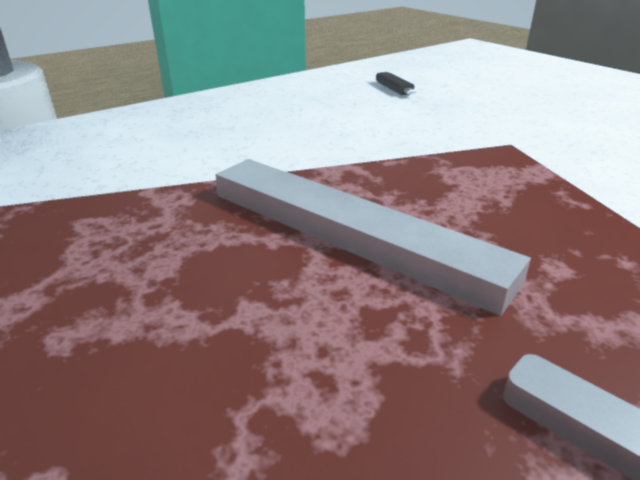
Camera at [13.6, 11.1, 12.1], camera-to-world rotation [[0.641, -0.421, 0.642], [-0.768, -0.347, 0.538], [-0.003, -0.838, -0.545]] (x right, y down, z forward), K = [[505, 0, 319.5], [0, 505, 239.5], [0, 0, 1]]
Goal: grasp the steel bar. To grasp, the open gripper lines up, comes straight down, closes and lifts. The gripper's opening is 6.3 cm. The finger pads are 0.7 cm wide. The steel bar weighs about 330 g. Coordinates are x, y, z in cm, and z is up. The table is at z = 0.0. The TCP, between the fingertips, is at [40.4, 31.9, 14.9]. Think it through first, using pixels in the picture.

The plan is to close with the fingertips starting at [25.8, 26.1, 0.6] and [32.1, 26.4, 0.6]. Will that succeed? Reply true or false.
Open fingertips: [236, 222] and [323, 173]
Their height above the table: 0.6 cm
Way in: clear.
The fingers overlap it by 0.6 cm from their tips.
Width at the pads: 2.3 cm
Once gripped, the pads press on it head-on.
Weight: about 330 g
Center of mass: [350, 222], 3.9 cm horizontally from the middle of where it's gripped
The pads can hold that.
Answer: true
